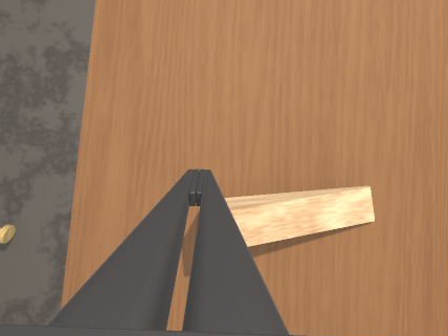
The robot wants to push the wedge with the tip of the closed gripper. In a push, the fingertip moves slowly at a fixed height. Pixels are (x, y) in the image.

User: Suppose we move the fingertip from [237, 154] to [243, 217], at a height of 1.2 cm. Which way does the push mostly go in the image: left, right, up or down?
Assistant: down

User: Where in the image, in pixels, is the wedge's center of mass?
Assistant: [268, 216]

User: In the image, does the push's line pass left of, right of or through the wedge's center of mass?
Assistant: Left of it

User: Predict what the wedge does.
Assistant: It slides, and turns counterclockwise by about 15° (seen from above).
